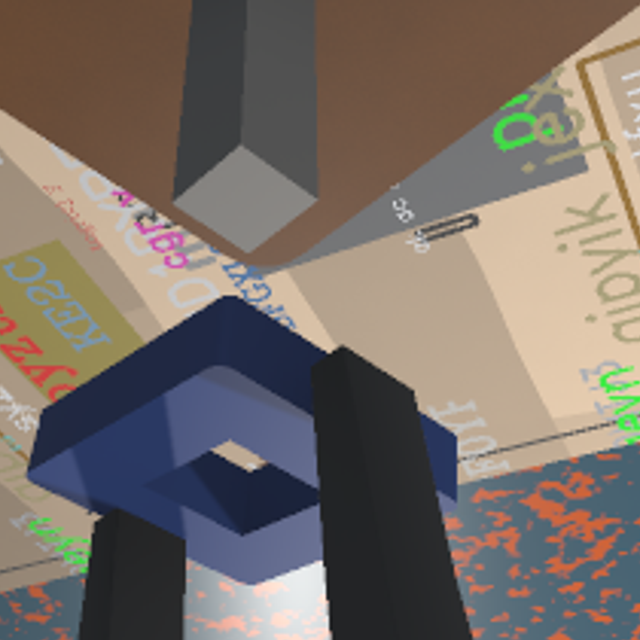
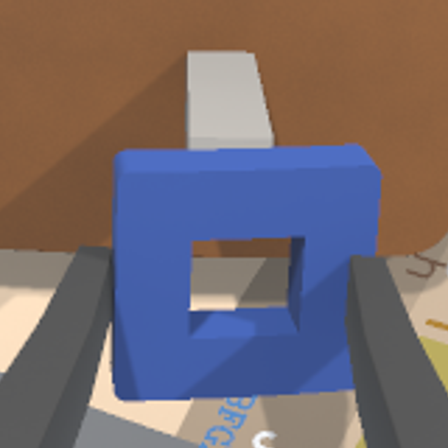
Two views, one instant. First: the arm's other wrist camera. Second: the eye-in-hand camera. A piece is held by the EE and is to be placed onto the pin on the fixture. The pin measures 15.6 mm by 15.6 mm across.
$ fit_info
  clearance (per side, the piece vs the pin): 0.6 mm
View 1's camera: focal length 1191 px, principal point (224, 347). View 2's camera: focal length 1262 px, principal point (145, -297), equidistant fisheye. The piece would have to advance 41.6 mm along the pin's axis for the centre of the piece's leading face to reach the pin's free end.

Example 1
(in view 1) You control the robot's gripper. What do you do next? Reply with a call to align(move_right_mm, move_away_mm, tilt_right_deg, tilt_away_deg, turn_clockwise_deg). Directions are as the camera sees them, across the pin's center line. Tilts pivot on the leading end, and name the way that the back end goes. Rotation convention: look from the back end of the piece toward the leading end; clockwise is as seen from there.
align(-1.3, -0.2, 4, -5, 0)
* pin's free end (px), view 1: (244, 201)
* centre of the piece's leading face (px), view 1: (245, 424)
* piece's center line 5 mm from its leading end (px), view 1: (240, 458)
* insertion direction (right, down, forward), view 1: [0.04, -0.76, 0.65]
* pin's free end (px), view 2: (230, 176)
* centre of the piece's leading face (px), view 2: (236, 262)
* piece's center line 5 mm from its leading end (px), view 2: (241, 275)
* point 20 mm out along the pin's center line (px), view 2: (234, 216)
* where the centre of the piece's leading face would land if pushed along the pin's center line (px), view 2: (226, 171)
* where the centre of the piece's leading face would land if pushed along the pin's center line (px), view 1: (253, 203)
